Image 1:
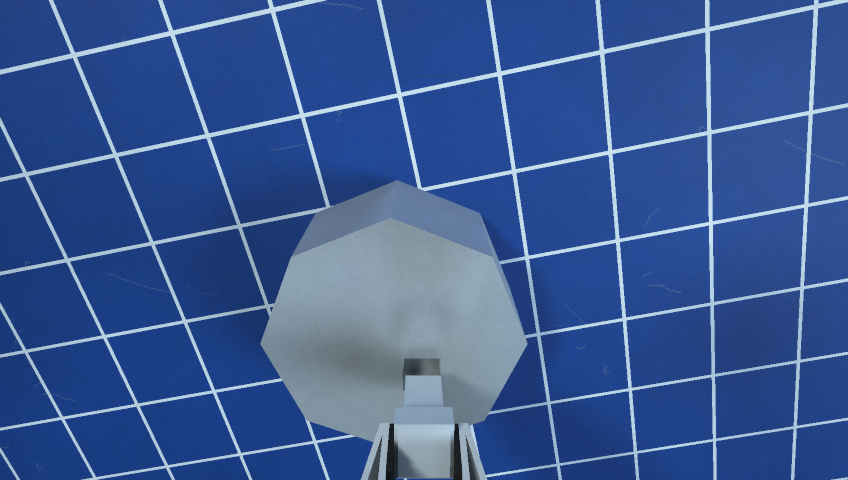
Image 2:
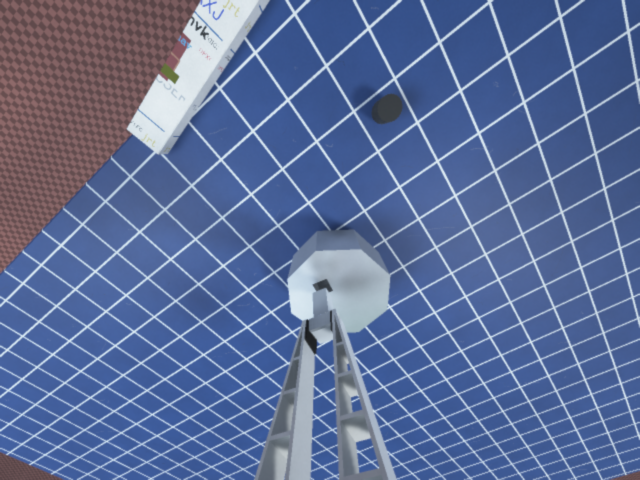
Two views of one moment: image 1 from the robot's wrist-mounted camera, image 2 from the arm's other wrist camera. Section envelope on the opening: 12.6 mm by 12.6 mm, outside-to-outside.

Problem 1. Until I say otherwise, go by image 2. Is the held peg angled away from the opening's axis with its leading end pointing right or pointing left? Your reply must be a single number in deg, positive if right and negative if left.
-4
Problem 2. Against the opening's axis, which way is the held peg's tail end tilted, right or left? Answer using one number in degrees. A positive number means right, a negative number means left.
4
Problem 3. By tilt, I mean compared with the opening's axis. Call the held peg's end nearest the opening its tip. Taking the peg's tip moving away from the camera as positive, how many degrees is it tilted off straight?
-9°
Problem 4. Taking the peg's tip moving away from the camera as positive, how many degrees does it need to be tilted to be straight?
9°
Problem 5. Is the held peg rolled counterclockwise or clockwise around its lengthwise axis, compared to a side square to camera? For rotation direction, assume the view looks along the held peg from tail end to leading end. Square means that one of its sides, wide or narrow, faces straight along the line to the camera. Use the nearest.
counterclockwise
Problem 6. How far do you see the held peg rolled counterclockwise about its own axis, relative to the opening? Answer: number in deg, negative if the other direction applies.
0
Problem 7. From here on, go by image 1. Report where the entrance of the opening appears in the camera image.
[421, 374]
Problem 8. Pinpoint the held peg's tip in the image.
[423, 391]
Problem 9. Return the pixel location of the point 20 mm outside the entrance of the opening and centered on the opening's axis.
[421, 414]
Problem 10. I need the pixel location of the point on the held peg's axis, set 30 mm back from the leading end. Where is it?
[424, 444]
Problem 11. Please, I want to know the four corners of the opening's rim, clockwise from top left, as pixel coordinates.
[402, 358], [440, 358], [440, 390], [402, 390]
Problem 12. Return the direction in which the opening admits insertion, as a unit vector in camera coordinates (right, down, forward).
[0.00, -0.37, 0.93]
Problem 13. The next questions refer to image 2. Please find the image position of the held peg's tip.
[322, 295]
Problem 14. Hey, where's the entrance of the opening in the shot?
[322, 287]
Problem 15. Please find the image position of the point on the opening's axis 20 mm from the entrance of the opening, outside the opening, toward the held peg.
[322, 304]
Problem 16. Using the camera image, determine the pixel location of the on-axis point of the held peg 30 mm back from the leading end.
[325, 329]
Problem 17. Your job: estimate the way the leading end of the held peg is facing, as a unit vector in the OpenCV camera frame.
[-0.07, -0.53, 0.84]
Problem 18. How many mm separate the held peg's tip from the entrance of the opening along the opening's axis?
9.1 mm
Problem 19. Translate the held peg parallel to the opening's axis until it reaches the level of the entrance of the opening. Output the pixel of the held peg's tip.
[322, 287]
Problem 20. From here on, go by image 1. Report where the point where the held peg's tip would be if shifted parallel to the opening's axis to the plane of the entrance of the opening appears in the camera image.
[423, 374]
